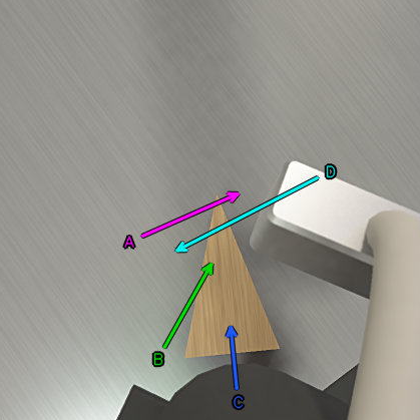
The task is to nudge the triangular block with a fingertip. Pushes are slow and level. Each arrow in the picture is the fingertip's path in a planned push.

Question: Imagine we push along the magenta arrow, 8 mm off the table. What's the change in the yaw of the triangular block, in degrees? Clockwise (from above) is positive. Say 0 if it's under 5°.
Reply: 19
